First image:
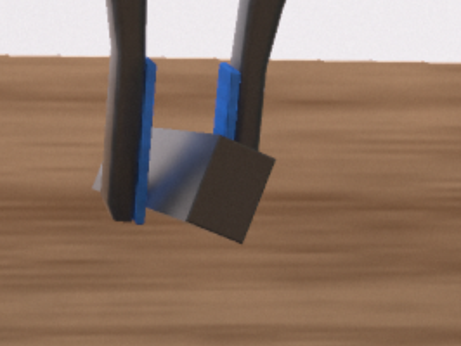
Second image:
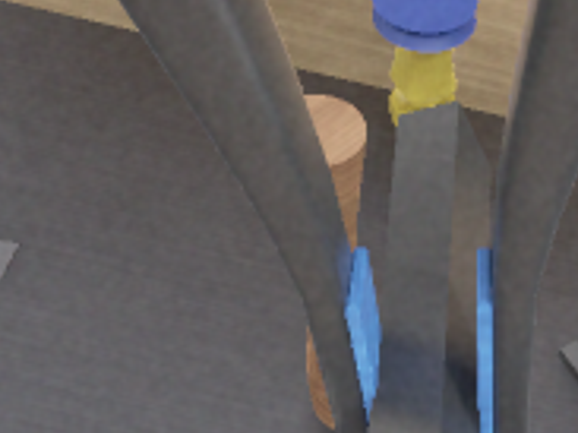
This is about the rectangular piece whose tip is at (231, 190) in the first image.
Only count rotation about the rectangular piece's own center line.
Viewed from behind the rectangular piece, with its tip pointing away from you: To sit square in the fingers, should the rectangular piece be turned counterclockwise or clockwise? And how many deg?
clockwise, 19°

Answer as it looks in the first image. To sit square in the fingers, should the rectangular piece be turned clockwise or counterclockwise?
counterclockwise
